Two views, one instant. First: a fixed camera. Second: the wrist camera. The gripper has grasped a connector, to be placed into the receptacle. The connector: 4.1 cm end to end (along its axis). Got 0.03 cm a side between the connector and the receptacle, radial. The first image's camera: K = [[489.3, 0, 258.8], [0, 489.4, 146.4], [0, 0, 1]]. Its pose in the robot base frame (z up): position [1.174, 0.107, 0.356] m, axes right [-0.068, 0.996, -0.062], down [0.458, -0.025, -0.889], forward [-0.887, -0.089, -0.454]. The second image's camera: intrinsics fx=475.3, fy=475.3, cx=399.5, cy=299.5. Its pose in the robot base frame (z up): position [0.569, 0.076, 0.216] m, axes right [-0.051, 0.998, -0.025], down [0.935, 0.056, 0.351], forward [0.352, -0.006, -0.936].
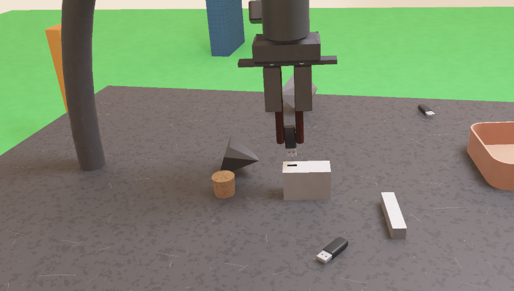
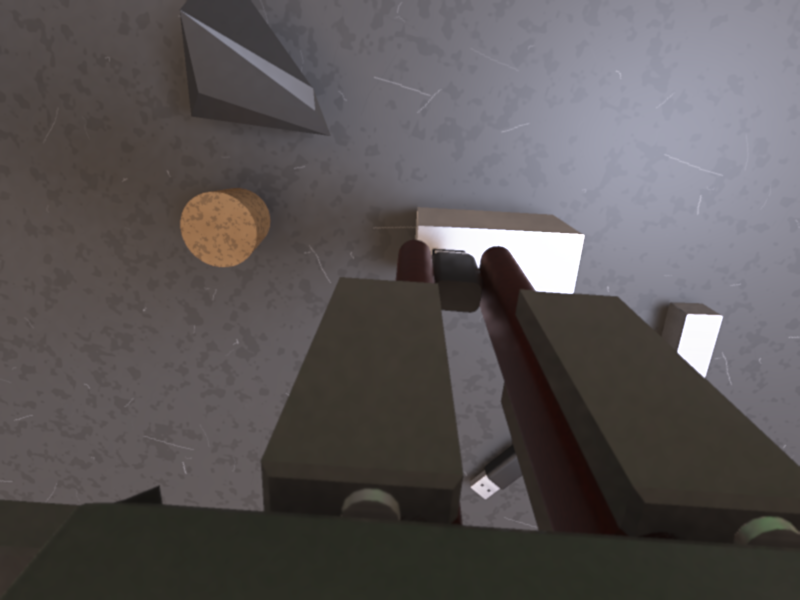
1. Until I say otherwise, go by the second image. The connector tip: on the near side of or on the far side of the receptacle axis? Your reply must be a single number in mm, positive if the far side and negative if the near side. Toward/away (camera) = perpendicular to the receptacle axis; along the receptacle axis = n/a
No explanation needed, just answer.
-3
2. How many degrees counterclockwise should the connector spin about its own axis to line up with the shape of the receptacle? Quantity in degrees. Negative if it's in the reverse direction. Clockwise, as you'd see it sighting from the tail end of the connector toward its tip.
0.8
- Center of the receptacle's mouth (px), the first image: (292, 165)
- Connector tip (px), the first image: (291, 155)
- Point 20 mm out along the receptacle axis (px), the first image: (291, 151)
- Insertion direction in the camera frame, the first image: [0.06, 0.89, 0.45]
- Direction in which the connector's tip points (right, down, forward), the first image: [0.10, 0.89, 0.44]
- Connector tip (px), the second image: (451, 257)
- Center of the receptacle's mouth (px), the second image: (448, 255)
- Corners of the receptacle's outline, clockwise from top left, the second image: (432, 248), (465, 250), (464, 263), (431, 261)
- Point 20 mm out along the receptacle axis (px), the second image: (452, 271)
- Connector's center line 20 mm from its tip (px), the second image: (454, 274)
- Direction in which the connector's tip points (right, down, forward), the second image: [0.06, -0.34, 0.94]
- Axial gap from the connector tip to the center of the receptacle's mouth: 13 mm
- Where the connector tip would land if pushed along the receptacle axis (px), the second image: (448, 248)
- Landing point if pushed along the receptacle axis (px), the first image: (292, 164)
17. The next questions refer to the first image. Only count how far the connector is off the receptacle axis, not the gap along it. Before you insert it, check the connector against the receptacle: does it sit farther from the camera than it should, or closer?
Farther
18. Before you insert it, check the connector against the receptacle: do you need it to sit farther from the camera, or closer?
Closer
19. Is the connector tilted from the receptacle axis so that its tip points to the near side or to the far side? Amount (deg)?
0.7° to the near side
